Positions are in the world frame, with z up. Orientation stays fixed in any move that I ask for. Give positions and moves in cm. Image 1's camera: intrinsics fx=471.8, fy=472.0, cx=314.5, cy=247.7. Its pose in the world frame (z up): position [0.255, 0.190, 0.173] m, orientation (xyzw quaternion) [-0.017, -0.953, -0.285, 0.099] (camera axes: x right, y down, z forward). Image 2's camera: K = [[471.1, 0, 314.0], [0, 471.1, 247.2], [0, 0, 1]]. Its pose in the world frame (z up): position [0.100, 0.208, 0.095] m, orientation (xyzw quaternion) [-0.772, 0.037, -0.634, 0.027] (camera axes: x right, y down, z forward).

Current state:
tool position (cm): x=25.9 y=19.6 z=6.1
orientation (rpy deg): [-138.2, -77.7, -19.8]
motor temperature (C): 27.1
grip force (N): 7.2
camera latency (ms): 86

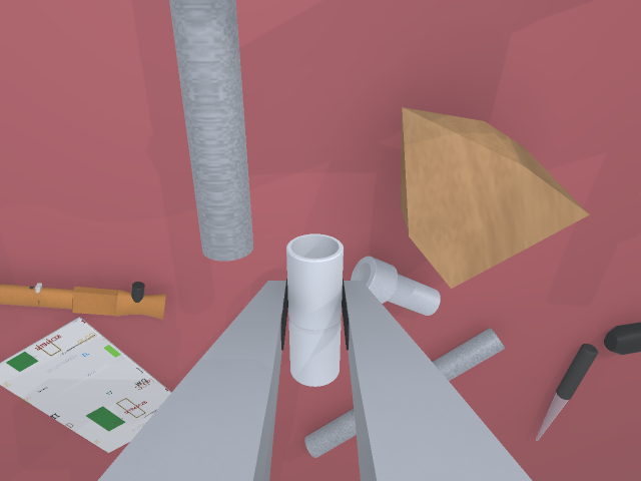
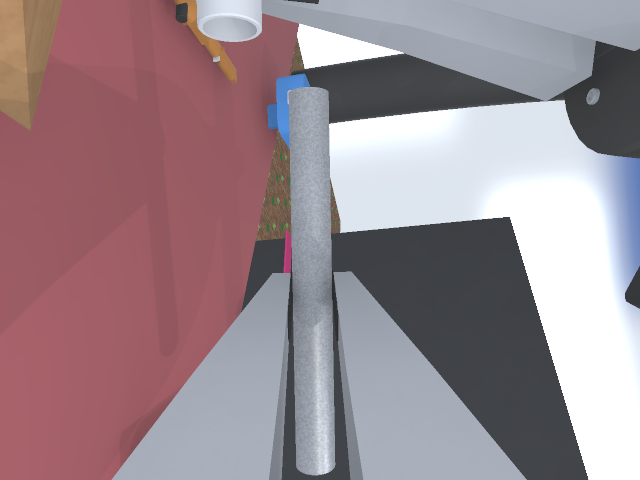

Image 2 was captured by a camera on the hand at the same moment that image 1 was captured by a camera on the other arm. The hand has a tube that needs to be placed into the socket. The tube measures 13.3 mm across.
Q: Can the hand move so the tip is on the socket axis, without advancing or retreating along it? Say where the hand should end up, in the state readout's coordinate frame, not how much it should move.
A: x=23.2 y=19.7 z=4.4

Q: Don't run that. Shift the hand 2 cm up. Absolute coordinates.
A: x=25.9 y=19.6 z=8.1
